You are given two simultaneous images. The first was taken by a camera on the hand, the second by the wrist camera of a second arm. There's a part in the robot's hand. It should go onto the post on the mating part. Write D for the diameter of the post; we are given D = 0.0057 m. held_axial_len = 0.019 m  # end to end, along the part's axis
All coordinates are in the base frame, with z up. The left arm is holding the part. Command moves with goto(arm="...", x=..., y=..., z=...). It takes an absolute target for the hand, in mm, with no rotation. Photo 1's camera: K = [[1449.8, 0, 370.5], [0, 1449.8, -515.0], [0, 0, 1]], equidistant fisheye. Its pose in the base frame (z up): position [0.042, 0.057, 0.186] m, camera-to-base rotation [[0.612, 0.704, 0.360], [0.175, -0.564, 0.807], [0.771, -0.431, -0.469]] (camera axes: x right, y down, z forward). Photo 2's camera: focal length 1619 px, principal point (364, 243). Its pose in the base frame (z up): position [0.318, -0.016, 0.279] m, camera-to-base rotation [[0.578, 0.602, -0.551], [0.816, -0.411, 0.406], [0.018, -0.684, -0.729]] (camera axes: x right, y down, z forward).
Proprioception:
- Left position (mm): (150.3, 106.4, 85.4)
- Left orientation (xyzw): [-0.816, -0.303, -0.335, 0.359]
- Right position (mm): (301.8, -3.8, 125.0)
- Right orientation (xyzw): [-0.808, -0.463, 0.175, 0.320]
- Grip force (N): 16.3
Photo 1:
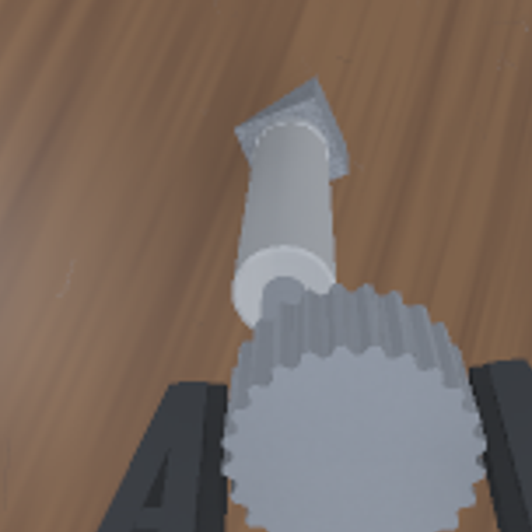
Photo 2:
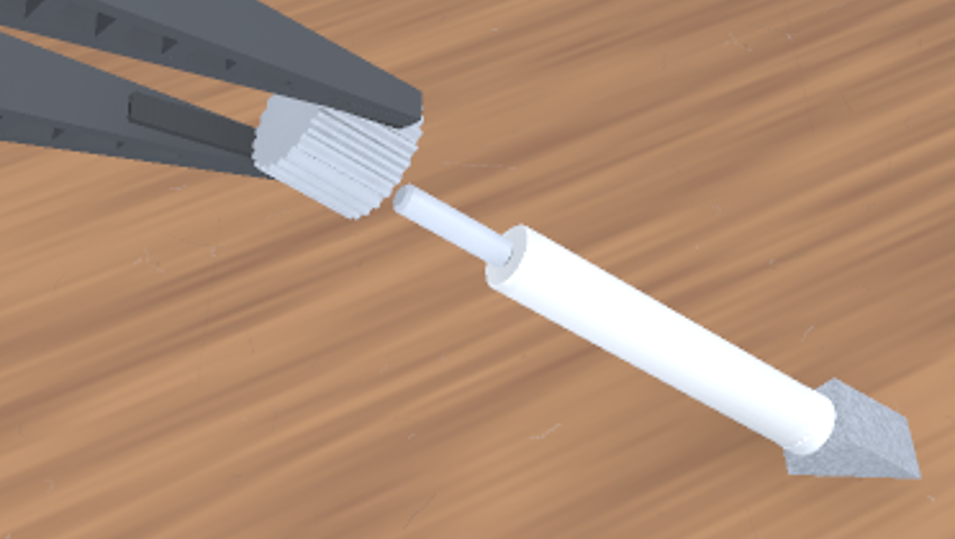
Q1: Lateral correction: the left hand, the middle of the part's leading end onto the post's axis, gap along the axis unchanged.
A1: goto(arm="left", x=146.4, y=104.2, z=79.8)

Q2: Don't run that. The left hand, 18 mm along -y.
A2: goto(arm="left", x=150.3, y=88.4, z=85.4)
